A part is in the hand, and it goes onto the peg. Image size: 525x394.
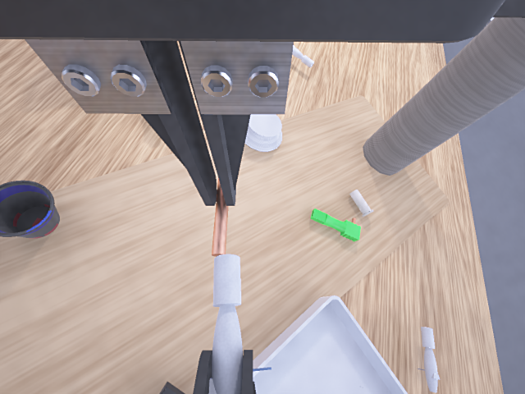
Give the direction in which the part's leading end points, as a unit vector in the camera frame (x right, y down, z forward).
[-0.08, -0.86, 0.51]

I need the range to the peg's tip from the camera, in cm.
9.3 cm

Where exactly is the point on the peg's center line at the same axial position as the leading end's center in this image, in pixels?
(218, 256)

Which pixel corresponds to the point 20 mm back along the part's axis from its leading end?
(227, 318)

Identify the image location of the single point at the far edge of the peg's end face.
(218, 256)

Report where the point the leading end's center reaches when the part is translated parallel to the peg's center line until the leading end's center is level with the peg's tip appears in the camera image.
(227, 256)

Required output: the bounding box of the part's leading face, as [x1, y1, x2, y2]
[214, 253, 239, 261]

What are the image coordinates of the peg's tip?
(218, 255)

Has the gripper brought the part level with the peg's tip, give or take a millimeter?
Yes

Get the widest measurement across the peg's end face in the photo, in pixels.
14

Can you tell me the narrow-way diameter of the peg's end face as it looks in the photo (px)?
3

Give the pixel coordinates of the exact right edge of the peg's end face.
(225, 255)

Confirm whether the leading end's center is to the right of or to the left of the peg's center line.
Right

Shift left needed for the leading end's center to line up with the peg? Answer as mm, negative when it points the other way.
3.2

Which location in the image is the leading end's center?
(227, 257)

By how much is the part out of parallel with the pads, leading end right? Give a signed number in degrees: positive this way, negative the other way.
-4

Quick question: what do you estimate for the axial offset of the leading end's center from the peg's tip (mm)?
0.6

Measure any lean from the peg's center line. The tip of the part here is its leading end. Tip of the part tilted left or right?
Left

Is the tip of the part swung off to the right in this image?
No.
